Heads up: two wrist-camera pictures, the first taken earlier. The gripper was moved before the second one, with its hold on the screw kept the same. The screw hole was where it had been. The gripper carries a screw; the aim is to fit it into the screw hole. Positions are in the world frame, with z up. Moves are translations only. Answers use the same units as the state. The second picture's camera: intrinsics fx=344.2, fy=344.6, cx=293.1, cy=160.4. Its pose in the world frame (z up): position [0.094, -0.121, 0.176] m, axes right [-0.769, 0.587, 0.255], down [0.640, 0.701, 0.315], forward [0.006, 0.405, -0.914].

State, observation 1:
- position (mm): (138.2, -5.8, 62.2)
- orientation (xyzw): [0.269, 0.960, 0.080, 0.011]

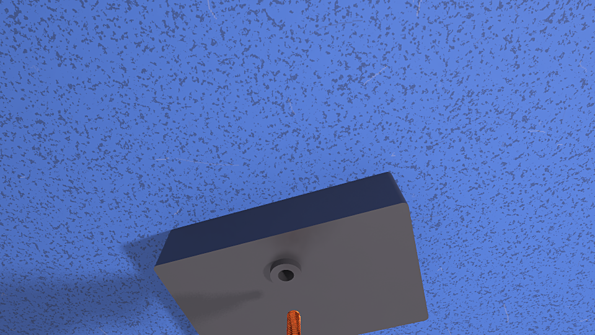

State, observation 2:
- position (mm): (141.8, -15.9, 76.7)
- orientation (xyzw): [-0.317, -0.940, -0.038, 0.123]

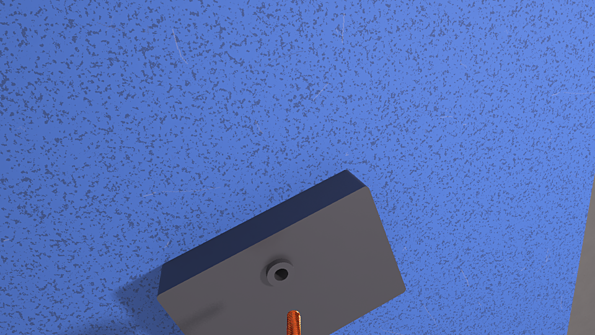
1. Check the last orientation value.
[-0.317, -0.940, -0.038, 0.123]
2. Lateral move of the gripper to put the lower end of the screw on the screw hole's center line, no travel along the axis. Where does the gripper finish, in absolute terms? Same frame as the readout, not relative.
(141.1, -15.3, 76.7)
